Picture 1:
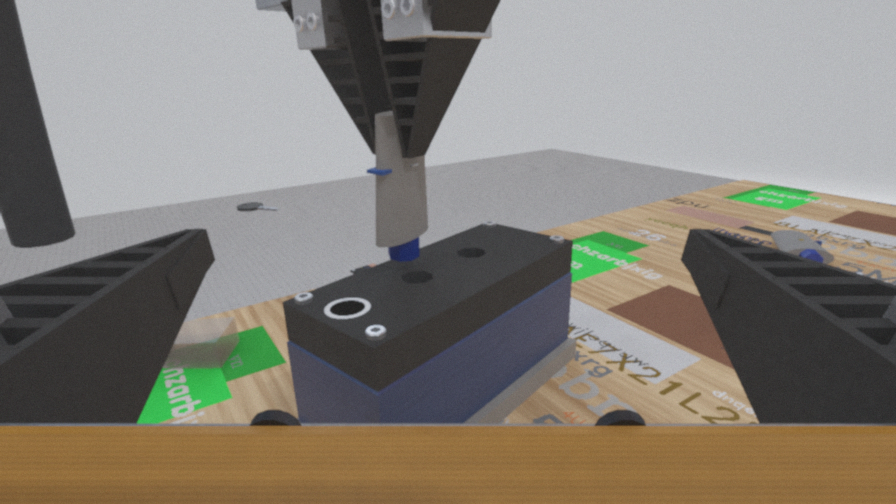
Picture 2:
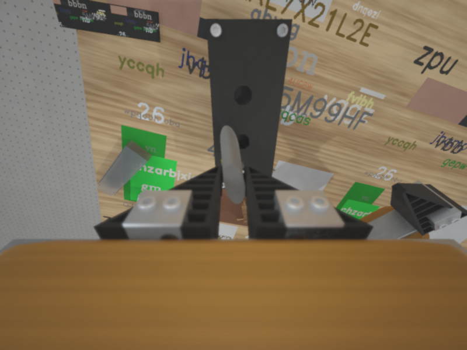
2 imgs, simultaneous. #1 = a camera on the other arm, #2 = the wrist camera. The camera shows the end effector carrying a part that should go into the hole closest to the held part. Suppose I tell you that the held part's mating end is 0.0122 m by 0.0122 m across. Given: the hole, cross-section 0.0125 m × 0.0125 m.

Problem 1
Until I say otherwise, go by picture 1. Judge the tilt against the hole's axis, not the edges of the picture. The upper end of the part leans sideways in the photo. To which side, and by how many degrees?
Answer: Right, 2°

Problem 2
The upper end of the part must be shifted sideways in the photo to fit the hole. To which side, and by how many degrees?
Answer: Left, 2°

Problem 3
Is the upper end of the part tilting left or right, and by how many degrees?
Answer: Right, 2 degrees

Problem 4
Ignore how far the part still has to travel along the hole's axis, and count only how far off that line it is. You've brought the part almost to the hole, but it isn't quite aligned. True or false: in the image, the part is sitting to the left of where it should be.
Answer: True

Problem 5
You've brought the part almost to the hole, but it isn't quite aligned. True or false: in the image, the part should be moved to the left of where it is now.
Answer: False

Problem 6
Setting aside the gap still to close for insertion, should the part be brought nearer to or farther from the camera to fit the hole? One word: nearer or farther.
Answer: nearer
